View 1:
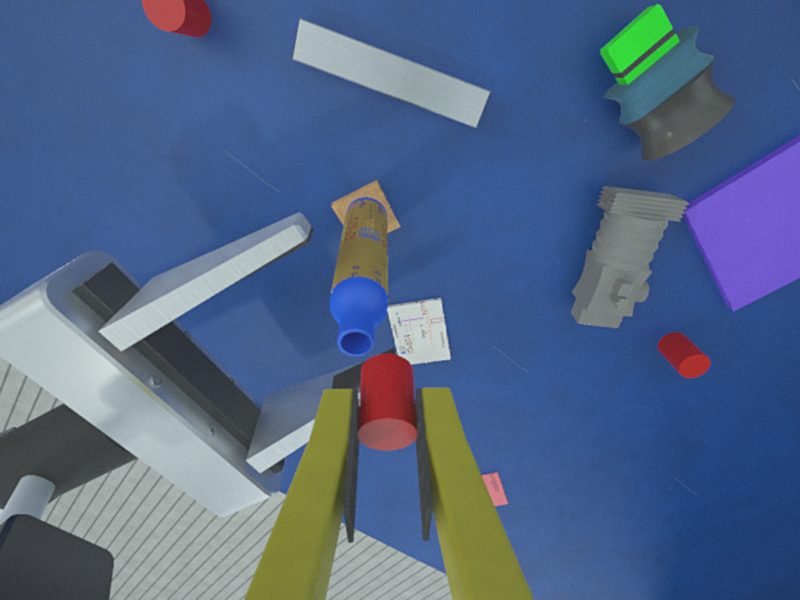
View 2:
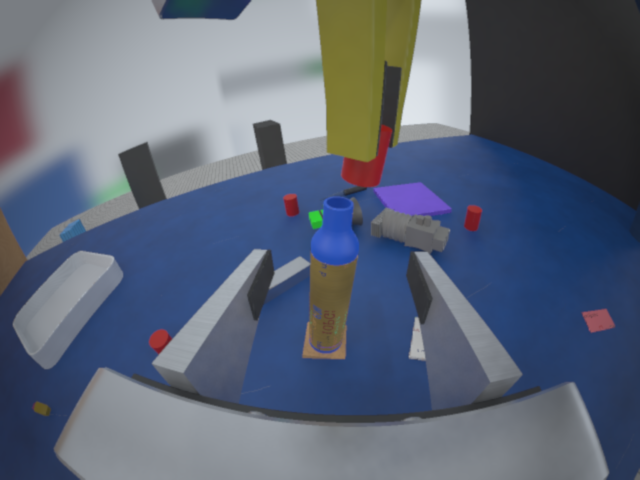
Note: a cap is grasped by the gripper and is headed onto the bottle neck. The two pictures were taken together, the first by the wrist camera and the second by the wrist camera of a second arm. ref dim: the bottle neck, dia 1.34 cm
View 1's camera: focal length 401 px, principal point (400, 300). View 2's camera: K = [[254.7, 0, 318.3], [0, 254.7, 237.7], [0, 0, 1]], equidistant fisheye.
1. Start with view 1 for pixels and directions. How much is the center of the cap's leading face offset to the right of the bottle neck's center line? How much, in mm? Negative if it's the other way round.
11.5
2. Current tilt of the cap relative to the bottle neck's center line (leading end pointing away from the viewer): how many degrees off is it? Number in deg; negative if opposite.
-5
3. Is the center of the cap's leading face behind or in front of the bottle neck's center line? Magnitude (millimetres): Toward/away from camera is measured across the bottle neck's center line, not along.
Behind, 3.7 mm
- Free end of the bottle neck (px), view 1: (355, 343)
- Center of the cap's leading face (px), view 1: (387, 370)
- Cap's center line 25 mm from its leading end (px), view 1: (387, 434)
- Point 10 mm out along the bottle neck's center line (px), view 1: (354, 363)
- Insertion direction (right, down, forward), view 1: [-0.03, -0.59, 0.81]
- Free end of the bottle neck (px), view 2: (338, 202)
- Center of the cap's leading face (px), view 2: (360, 178)
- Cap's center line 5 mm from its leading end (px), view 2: (362, 168)
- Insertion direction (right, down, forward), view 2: [-0.04, 0.82, 0.57]
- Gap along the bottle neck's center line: 9.3 mm
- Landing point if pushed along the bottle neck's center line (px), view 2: (358, 196)
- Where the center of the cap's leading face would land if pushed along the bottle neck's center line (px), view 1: (387, 351)
